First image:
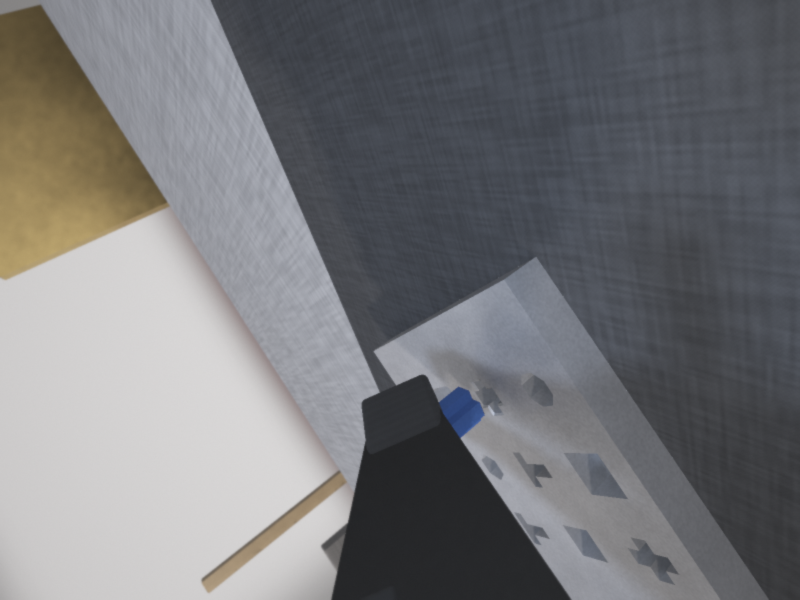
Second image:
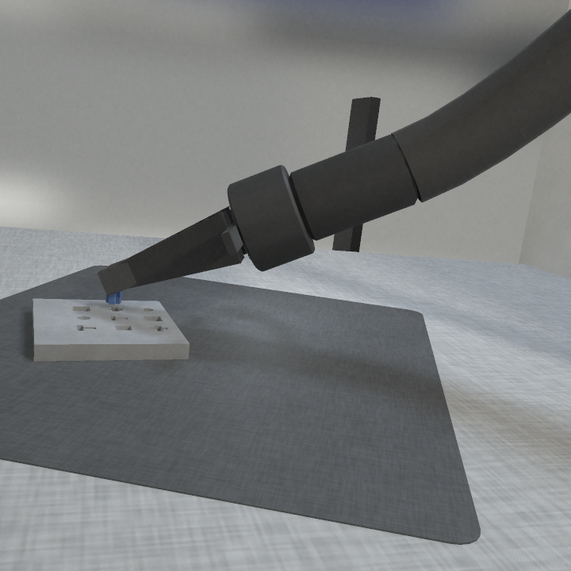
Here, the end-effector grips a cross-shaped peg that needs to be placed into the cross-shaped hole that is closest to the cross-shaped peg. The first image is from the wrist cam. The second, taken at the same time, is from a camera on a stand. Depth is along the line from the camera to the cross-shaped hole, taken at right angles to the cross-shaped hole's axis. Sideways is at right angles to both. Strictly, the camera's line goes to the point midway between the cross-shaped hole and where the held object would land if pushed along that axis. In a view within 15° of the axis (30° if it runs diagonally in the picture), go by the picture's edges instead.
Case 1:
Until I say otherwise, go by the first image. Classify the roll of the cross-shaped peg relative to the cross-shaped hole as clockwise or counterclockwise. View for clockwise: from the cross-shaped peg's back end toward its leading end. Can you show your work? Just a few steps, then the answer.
Across its leading end, its midline runs from (464, 388) to (476, 417)
Matched to the cross-shaped hole, that would run from (459, 387) to (480, 418)
So it's rolled about 24° clockwise
Final answer: clockwise
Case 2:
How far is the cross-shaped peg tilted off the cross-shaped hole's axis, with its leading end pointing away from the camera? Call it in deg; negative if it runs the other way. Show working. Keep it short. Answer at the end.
If it were straight, the cross-shaped peg would be seen about 66° from end-on
It's seen about 66° from end-on
Its back end leans 66 - 66 = 0°
Final answer: 0
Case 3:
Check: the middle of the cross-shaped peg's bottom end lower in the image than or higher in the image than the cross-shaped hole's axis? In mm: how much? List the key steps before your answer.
Leading end at (470, 402), cross-shaped hole at (487, 398)
Gap along the axis ≈ 4.4 mm
Pushed straight in, it lands at (481, 393)
Its miss has a component of 6.9 px up in the image
Scale that way ≈ 3.85 px/mm
Offset = 6.9 / 3.85 = 1.8 mm
Final answer: higher, 1.8 mm
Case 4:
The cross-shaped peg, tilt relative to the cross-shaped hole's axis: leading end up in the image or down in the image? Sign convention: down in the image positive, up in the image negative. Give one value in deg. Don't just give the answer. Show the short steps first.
Leading end at (470, 402)
10 mm back along its center line: (443, 425)
If it were straight, that would be at (443, 425)
The difference has a component of 0.0 px up in the image
At about 4.0 px/mm, that's 0.0 / 4.0 = 0.0 mm
Its back end leans asin(0.0 / 10) = 0° that way
Final answer: 0
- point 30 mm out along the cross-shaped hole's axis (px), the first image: (401, 469)
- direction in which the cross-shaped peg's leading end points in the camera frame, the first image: [0.76, -0.50, 0.42]
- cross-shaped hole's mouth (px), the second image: (114, 309)
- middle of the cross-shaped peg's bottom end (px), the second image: (113, 302)
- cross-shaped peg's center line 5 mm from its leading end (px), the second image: (113, 295)
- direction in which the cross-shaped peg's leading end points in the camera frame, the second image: [-0.12, 0.97, 0.20]
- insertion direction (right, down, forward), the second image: [-0.12, 0.97, 0.20]
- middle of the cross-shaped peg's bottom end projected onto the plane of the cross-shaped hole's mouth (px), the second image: (113, 308)
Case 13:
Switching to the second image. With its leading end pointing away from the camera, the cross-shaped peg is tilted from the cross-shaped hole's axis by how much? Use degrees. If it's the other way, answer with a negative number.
0
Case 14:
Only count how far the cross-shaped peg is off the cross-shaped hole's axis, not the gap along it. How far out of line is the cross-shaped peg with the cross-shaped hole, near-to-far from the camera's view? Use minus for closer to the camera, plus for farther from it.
+1.5 mm
